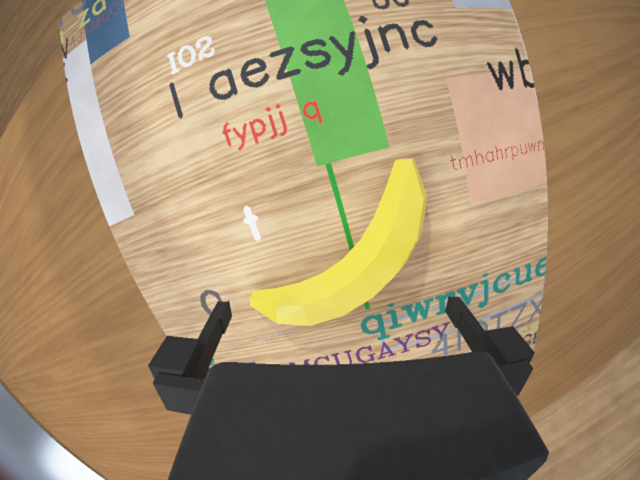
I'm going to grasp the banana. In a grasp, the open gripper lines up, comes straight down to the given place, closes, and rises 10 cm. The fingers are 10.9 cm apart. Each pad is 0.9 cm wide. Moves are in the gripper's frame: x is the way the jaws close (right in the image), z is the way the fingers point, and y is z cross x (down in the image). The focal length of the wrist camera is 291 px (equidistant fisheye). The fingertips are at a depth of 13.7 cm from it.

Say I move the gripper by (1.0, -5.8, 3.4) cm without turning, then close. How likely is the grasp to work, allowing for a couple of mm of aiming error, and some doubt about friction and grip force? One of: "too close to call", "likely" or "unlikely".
too close to call

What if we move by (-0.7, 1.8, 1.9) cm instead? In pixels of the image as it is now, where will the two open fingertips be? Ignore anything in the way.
(232, 315) and (418, 313)

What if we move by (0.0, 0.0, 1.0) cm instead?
(236, 297) and (439, 293)

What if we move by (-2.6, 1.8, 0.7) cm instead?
(197, 326) and (392, 327)

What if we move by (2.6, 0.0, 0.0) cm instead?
(283, 309) and (488, 299)
